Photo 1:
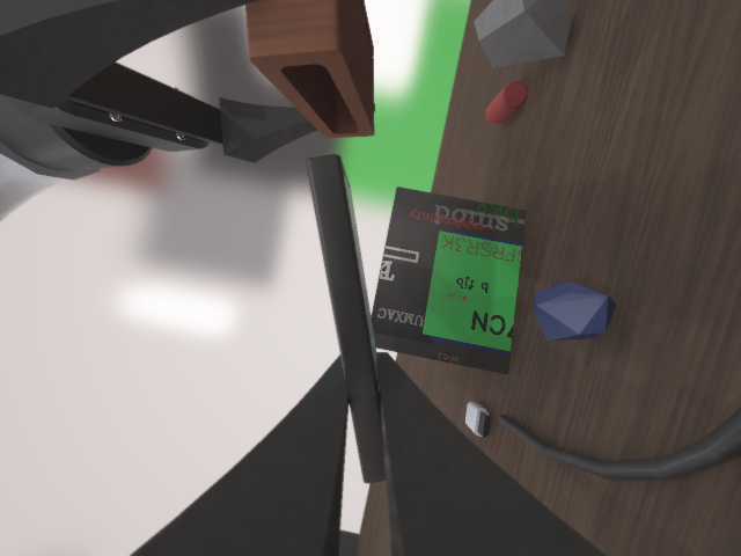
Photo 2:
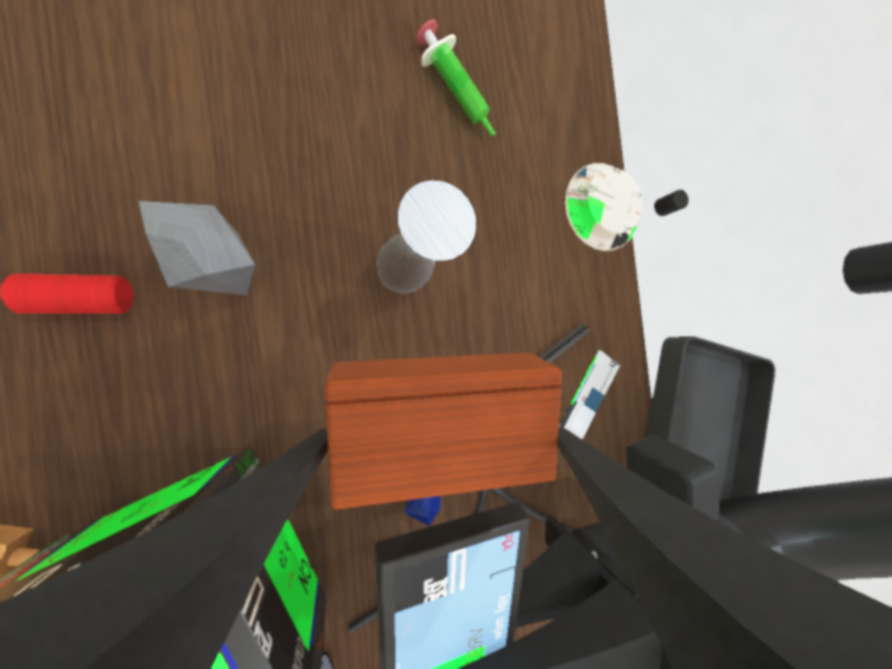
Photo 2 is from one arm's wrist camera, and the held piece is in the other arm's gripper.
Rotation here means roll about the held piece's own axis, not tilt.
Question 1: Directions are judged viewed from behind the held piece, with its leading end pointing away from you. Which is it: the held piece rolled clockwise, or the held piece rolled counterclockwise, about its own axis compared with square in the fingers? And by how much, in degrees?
counterclockwise, 0.1°
